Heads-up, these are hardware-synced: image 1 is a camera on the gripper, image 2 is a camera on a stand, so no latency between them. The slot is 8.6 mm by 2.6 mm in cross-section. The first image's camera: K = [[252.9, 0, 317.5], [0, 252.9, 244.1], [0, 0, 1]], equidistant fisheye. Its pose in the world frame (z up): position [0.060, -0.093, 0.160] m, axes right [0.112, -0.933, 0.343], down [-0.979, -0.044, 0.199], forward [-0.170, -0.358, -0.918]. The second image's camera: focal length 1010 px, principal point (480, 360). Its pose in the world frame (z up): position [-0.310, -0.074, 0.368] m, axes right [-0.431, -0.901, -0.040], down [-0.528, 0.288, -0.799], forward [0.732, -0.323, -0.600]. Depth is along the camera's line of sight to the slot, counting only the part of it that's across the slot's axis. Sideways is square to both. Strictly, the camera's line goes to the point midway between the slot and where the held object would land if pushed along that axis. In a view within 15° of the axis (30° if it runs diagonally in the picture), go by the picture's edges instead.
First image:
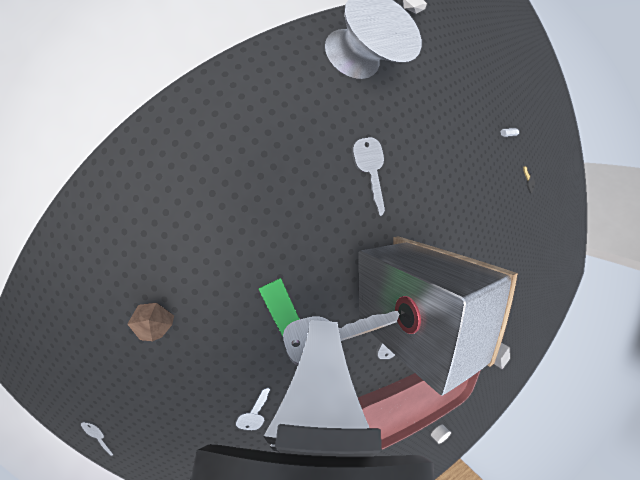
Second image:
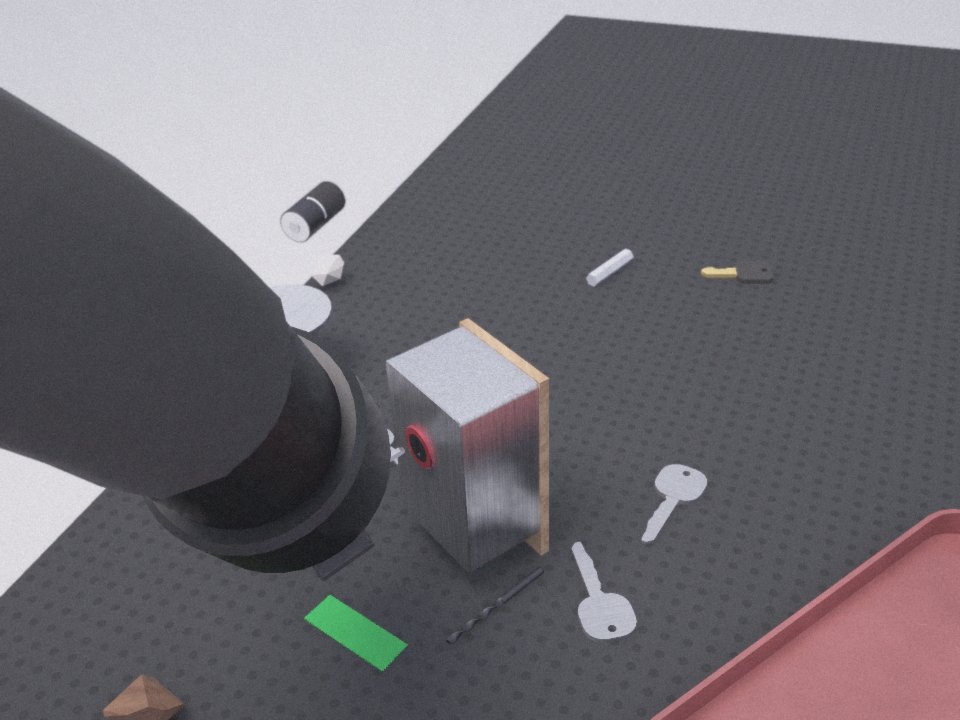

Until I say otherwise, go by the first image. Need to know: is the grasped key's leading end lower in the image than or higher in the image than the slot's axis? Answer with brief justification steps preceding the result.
Tip at (397, 313), slot at (406, 315)
Gap along the axis ≈ 5.5 mm
Pushed straight in, it lands at (406, 310)
Its miss has a component of 4.7 px up in the image
Scale that way ≈ 1.87 px/mm
Offset = 4.7 / 1.87 = 2.5 mm
Answer: Higher
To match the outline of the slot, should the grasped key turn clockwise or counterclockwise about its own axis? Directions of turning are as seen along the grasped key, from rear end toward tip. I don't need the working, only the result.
Counterclockwise
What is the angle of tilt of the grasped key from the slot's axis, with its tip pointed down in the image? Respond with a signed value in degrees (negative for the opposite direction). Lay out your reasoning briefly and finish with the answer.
Tip at (397, 313)
50 mm back along its center line: (303, 343)
If it were straight, that would be at (303, 341)
The difference has a component of 1.5 px down in the image
At about 2.2 px/mm, that's 1.5 / 2.2 = 0.7 mm
Its rear end leans asin(0.7 / 50) = 1° that way, so its tip points up in the image
Answer: -1
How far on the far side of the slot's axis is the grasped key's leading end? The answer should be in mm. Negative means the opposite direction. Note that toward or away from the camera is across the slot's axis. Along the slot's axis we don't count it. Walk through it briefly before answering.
The first image: tip at (397, 313), slot at (406, 315)
The second image: tip at (403, 449), slot at (417, 448)
Let g be the gap along the axis, d the offset away from the first image's camera, and s the offset downward in the first image
s ≈ -2.5 mm
In the first image it looks 3.6 mm out along the axis: 0.83 g + 0.56 d + 0.01 s = 3.6
In the second image it looks -2.1 mm across the axis (down is positive): 0.99 d + 0.16 s = -2.1
Solving: g = 5.5 mm, d = -1.7 mm
Answer: -1.7
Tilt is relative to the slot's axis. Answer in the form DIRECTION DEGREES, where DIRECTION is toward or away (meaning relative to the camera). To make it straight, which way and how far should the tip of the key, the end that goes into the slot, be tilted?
away 4
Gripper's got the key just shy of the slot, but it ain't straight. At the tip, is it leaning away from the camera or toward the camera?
Toward
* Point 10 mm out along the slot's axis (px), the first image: (390, 321)
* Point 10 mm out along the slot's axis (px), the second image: (398, 457)
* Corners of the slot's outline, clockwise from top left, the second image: (415, 439), (418, 442), (420, 456), (416, 453)
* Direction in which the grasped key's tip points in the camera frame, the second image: [0.76, -0.45, 0.46]
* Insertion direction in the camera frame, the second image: [0.80, -0.38, 0.46]
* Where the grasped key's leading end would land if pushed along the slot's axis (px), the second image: (414, 444)
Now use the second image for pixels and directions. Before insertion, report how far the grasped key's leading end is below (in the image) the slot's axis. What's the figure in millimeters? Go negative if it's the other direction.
-2.1
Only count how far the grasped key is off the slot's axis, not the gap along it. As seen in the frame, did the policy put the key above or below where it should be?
Above
